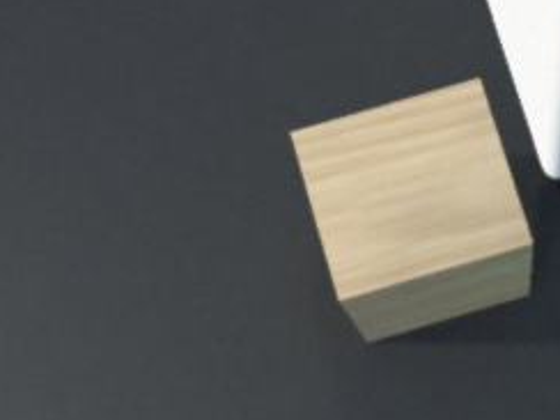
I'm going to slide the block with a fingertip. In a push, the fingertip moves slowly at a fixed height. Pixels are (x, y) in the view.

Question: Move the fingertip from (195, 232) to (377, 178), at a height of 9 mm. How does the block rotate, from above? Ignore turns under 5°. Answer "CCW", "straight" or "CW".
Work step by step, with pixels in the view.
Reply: In the view, it goes mostly right.
The center of mass is at (419, 220). Projected to the push's height, it's at (423, 236).
The push's line passes above the center of mass.
Pushing right, above the center of mass, turns it clockwise.
Answer: CW
